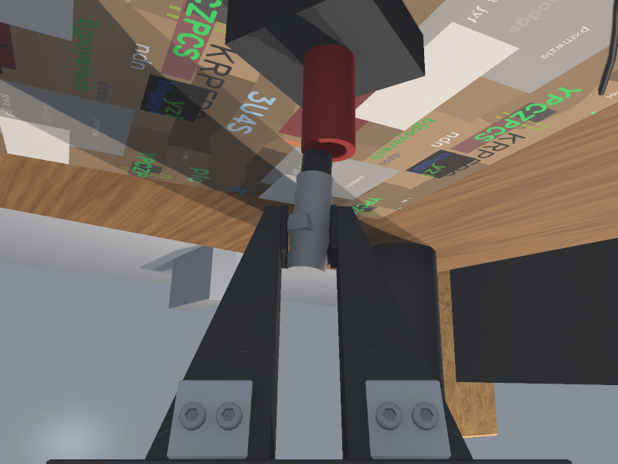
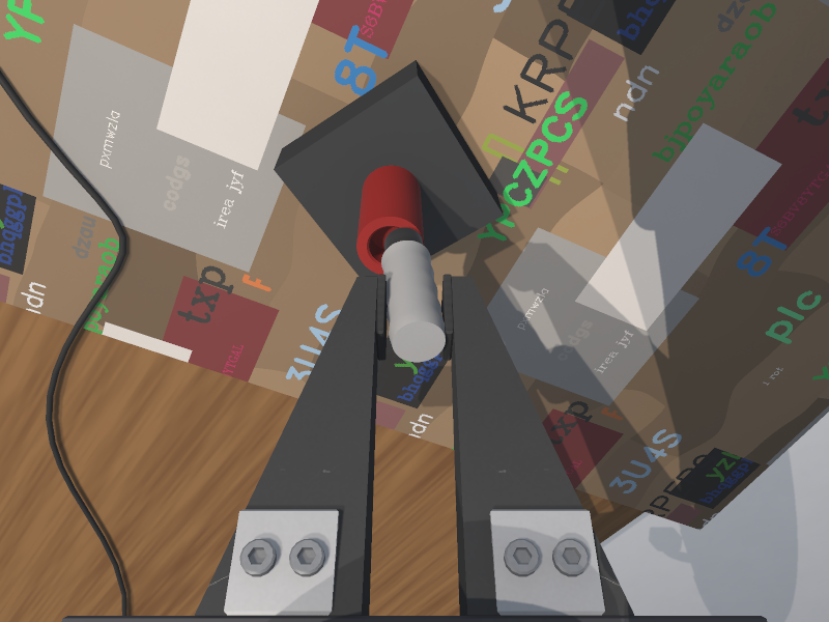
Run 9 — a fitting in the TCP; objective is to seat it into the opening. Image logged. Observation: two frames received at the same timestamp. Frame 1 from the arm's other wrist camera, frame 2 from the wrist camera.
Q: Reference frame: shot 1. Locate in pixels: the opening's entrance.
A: [328, 151]
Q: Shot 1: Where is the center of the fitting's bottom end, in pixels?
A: [317, 156]
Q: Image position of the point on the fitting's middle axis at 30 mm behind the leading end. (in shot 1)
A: [308, 242]
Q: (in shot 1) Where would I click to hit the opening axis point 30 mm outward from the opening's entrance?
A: [327, 239]
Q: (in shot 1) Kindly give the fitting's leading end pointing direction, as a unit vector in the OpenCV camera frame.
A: [0.10, -0.93, 0.35]
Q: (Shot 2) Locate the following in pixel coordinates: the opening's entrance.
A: [390, 247]
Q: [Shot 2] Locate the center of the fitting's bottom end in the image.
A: [403, 243]
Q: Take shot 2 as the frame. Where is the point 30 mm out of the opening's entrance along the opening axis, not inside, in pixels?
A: [389, 311]
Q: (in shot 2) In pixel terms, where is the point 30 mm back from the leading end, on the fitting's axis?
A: [414, 314]
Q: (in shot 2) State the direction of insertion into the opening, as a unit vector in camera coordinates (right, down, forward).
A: [-0.02, -0.56, 0.83]
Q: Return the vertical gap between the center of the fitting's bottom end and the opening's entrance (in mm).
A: 1 mm
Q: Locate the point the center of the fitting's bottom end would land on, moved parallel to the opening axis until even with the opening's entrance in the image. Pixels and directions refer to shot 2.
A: [403, 241]
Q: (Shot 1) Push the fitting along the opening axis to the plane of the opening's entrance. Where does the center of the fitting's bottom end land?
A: [317, 153]
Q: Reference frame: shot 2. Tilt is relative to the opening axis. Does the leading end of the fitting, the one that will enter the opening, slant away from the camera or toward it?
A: toward
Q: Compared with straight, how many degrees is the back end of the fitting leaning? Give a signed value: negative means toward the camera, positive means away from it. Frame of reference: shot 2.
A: +4°
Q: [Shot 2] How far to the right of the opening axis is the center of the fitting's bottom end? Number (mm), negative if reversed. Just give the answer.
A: 3
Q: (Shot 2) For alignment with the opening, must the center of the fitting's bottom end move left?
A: Yes
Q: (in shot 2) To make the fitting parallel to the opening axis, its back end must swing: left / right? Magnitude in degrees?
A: Left, 4 degrees
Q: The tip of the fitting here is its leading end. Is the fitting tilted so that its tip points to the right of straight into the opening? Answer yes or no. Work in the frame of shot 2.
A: no
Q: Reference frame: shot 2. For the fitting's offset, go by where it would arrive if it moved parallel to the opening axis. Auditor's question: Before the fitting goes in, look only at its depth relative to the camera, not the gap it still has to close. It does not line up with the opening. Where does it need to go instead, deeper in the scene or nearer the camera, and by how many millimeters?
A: Deeper in the scene, 2 mm
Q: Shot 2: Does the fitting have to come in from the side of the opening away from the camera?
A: No
